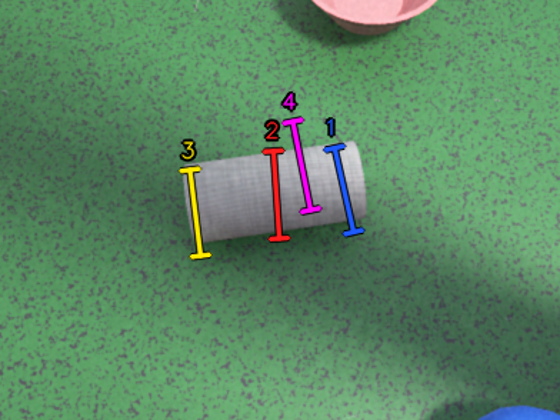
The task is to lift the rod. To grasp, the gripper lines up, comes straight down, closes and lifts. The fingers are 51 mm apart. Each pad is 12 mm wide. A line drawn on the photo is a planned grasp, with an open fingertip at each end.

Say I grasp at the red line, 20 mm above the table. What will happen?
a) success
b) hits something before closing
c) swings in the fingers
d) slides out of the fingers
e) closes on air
a
